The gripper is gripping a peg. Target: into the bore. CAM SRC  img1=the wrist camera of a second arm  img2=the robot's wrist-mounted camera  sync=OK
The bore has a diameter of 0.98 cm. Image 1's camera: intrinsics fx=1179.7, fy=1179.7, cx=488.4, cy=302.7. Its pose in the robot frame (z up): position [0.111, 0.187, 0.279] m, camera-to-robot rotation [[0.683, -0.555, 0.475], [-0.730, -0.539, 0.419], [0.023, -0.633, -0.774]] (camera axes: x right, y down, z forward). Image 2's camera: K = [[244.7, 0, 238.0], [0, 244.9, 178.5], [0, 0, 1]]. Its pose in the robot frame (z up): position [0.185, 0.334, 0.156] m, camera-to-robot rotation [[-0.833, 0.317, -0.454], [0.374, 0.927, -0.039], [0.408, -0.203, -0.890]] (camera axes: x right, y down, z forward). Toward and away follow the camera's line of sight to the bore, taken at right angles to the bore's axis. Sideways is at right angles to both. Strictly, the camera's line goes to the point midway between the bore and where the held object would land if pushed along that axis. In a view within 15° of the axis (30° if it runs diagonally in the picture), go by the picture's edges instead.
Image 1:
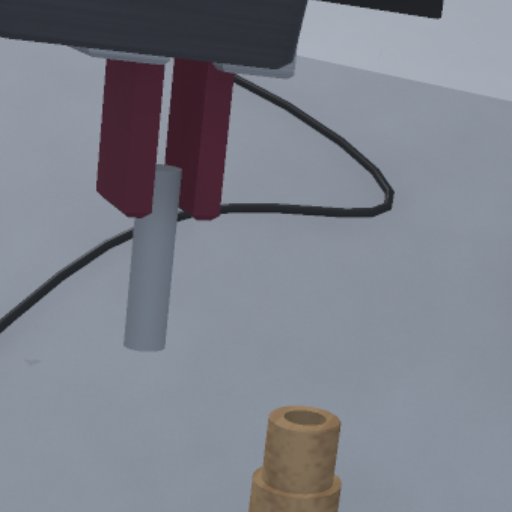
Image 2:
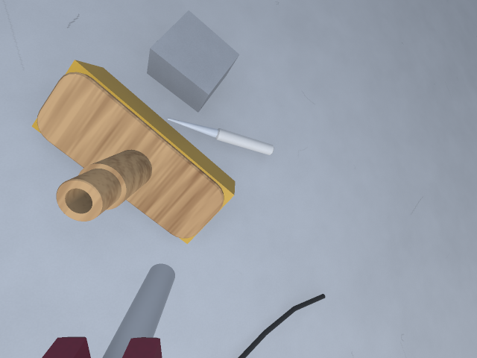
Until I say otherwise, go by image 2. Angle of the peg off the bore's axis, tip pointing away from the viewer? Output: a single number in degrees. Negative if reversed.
0

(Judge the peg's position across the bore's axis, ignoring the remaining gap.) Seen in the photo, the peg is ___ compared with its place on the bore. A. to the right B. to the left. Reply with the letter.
A

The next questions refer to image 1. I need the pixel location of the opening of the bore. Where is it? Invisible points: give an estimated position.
[305, 417]

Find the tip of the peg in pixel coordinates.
[144, 345]

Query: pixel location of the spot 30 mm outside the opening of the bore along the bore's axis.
[321, 291]

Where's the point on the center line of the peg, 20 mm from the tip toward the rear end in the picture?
[152, 260]

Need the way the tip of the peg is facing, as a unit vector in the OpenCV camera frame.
[-0.15, 0.96, 0.23]

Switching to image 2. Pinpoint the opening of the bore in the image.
[78, 201]

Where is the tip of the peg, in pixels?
[162, 274]

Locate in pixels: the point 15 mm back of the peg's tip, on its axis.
[146, 309]

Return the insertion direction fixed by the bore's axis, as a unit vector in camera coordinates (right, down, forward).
[0.00, -0.29, 0.96]

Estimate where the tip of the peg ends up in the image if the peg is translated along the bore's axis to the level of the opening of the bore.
[170, 256]

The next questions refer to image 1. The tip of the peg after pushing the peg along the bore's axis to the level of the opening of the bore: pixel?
[140, 389]
